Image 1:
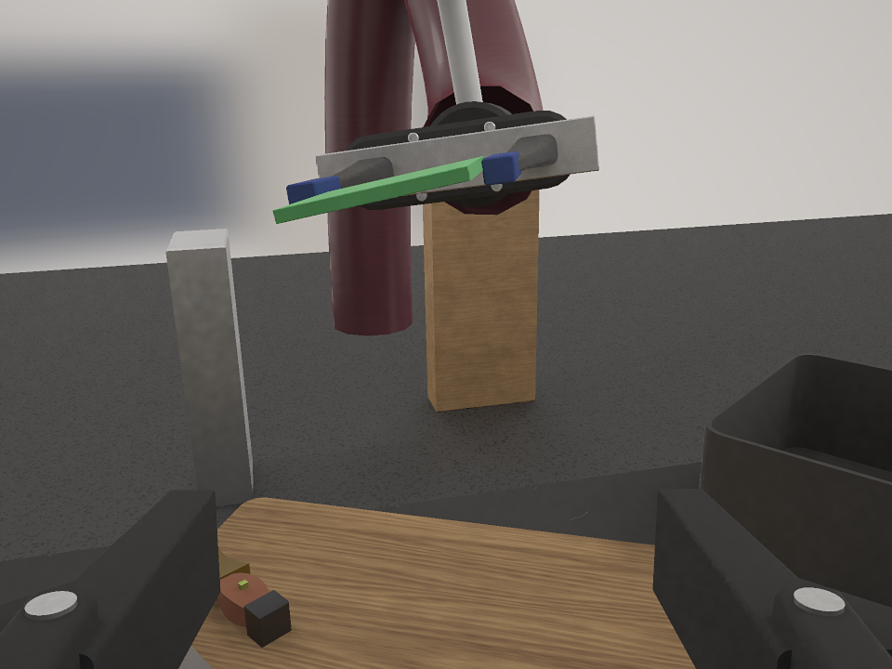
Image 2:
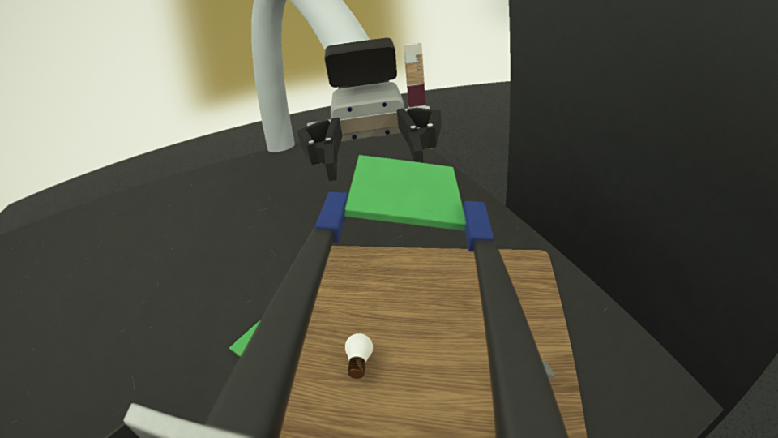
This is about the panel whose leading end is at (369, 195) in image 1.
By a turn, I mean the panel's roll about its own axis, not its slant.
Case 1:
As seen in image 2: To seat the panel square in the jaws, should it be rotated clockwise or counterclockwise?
counterclockwise

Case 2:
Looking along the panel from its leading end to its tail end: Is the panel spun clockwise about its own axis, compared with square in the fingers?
no

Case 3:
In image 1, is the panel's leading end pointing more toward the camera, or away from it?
toward
